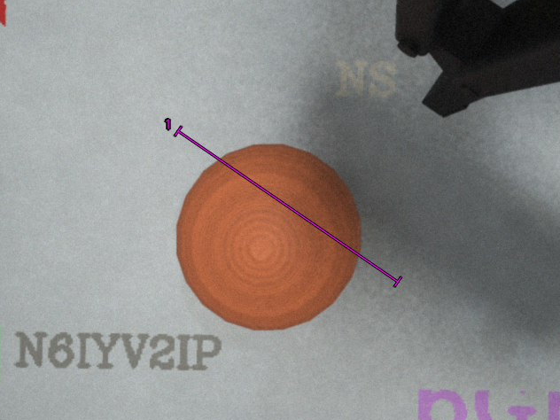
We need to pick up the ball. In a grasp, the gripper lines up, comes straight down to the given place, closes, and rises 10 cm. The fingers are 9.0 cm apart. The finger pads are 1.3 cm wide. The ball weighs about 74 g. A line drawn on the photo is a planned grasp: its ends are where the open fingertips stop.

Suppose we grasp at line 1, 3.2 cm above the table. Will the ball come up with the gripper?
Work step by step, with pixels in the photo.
Open fingertips: [178, 131] and [397, 281]
Way in: clear.
The fingers overlap it by 2.9 cm from their tips.
Width at the pads: 6.0 cm
Once gripped, the pads press on it about 20° from head-on.
Weight: about 74 g
Center of mass: [269, 234], 1.1 cm horizontally from the middle of where it's gripped
The pads can hold that.
Answer: Yes.
